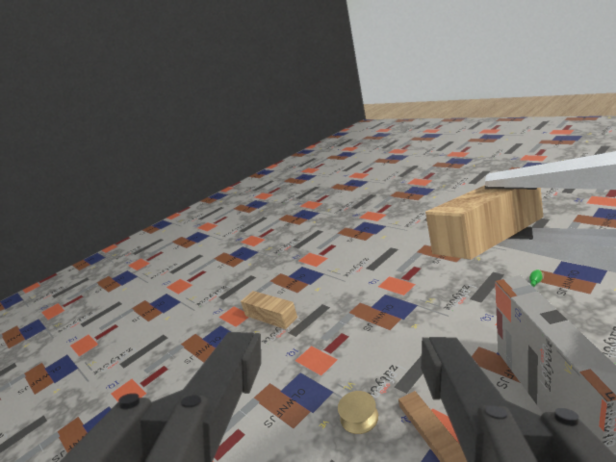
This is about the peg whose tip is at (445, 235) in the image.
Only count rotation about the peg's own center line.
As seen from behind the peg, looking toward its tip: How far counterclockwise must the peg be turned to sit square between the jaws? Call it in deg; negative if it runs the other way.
8
